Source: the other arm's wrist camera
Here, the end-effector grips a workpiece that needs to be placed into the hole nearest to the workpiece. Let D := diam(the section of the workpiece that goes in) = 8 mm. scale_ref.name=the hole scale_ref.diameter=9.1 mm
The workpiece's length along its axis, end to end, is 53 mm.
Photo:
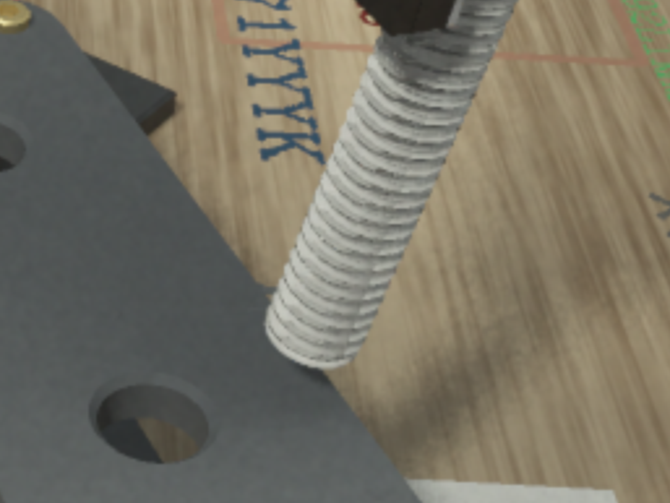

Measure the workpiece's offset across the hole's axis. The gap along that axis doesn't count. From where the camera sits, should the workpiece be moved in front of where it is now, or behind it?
in front

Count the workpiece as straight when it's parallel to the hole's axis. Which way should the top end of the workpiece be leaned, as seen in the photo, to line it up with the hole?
Left

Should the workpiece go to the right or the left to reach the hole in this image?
The left

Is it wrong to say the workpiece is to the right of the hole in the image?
No

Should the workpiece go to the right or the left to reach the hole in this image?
The left
